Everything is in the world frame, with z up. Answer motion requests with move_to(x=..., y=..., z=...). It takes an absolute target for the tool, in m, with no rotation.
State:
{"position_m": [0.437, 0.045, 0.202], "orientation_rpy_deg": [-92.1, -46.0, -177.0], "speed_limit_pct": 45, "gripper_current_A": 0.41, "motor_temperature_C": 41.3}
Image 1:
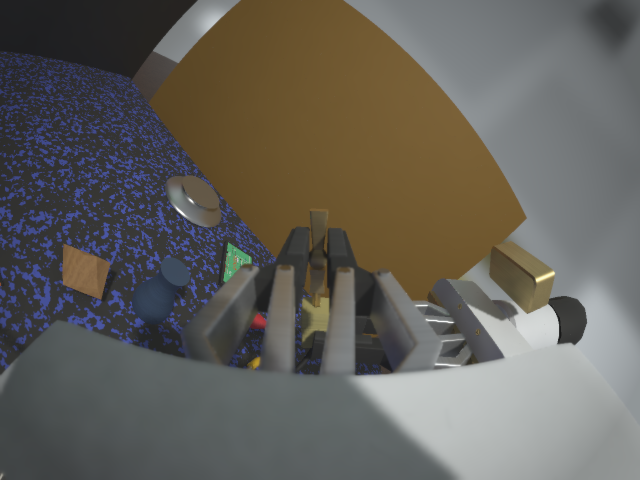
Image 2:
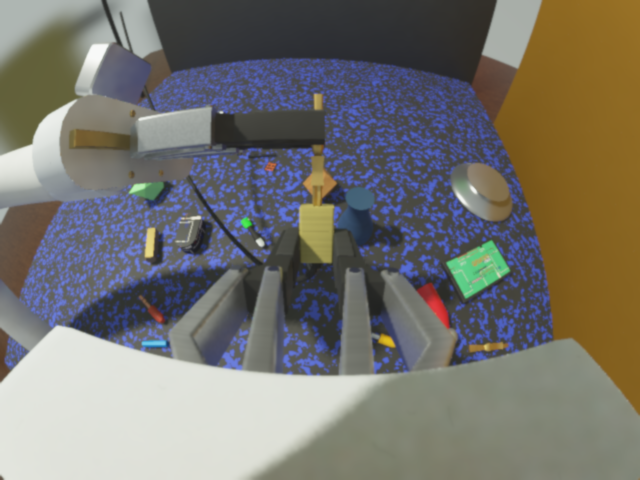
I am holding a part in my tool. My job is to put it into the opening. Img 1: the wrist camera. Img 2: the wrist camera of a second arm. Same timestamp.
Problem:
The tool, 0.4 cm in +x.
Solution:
move_to(x=0.441, y=0.045, z=0.202)
